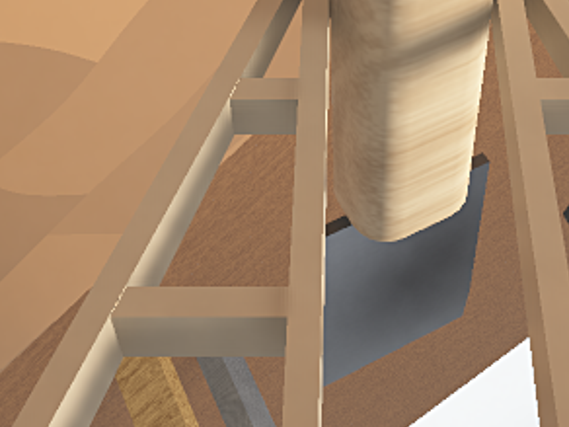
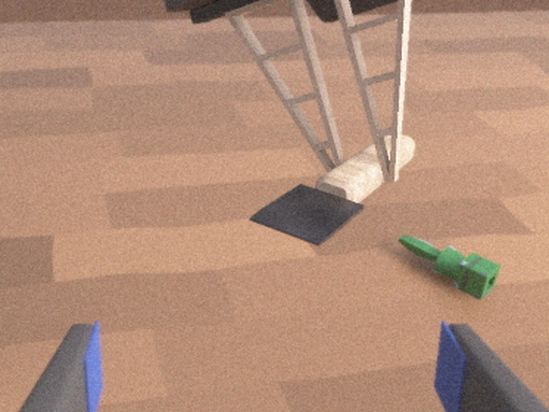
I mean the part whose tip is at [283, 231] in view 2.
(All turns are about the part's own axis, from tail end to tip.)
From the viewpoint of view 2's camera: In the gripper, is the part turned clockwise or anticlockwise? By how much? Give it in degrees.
clockwise, 28 deg
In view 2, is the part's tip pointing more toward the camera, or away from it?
toward
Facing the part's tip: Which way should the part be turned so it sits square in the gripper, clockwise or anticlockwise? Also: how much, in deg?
anticlockwise, 28 deg
